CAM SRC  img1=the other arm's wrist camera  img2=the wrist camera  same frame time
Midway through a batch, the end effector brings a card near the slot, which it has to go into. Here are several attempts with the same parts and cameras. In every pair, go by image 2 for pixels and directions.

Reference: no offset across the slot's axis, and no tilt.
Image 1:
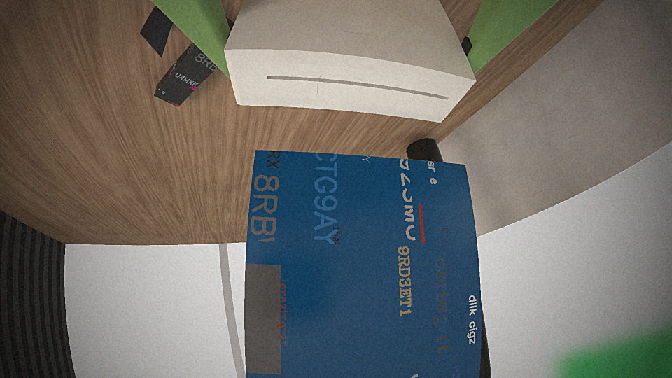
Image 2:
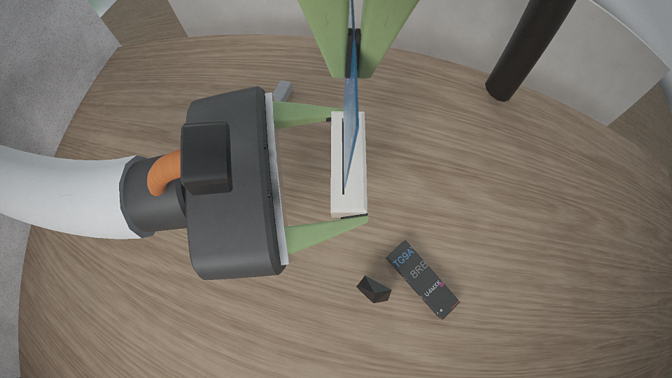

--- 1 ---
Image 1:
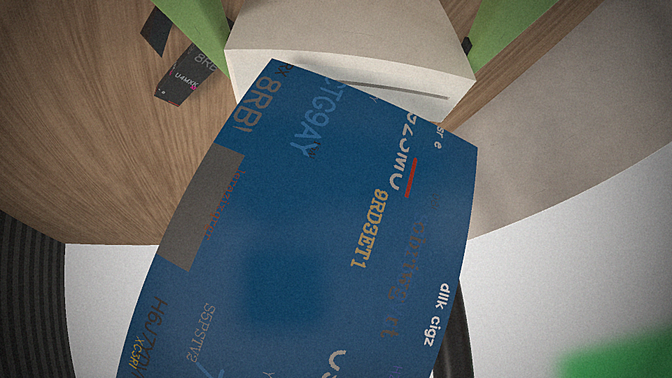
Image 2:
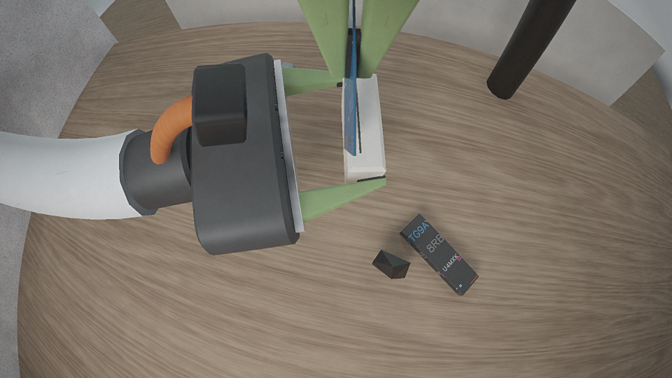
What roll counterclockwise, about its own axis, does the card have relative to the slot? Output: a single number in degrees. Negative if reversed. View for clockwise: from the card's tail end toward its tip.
-2
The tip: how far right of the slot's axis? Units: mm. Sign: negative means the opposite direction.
-8.9
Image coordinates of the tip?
[344, 104]
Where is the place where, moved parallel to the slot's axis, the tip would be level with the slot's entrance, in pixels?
[344, 113]
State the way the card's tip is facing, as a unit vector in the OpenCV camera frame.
[0.00, -0.18, 0.98]

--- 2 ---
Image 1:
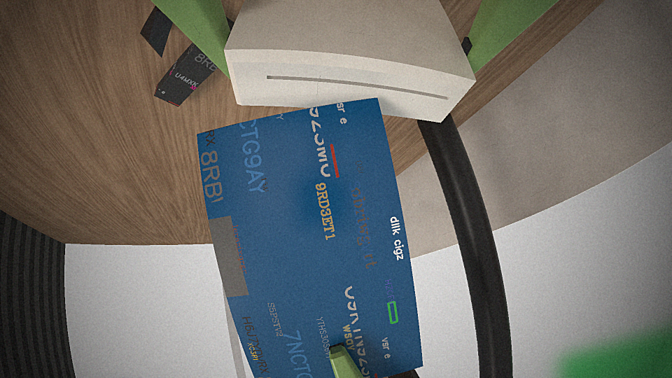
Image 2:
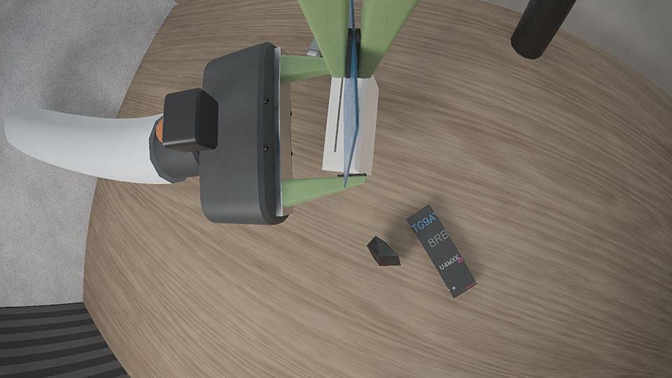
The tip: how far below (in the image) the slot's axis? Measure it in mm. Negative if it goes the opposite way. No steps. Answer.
22.5
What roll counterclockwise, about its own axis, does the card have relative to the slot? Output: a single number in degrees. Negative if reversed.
7
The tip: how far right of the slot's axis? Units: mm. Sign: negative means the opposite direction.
5.1
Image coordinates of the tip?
[344, 143]
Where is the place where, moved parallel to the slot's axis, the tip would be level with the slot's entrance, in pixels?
[347, 144]
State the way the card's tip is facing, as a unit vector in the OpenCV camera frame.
[-0.01, 0.17, 0.98]

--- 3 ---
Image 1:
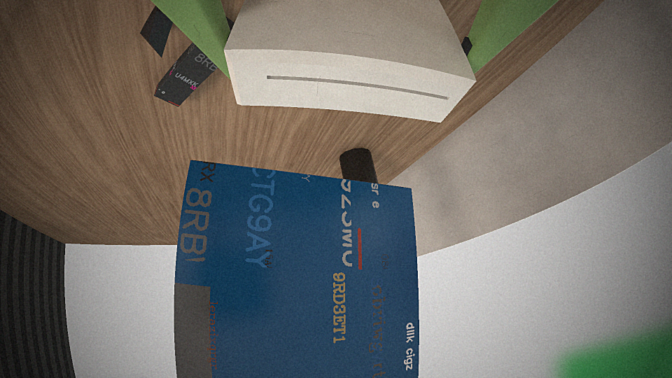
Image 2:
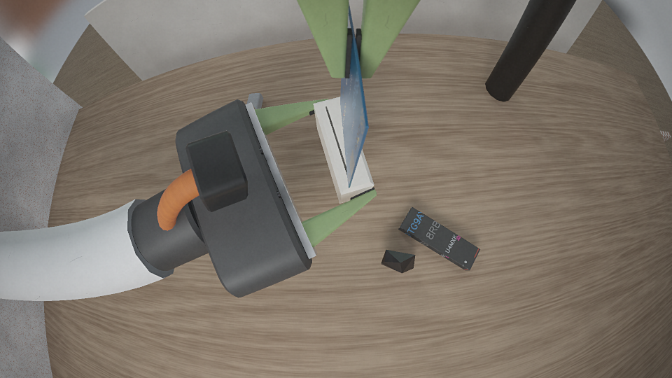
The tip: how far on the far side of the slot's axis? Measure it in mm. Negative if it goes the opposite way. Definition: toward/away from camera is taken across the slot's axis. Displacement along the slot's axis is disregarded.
-12.8
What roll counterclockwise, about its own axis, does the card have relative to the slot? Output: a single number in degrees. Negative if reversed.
-12
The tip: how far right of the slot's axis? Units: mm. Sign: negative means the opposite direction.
5.5
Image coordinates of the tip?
[344, 143]
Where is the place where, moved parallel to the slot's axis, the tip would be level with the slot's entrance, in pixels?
[343, 156]
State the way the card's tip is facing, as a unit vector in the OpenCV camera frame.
[-0.01, 0.17, 0.98]
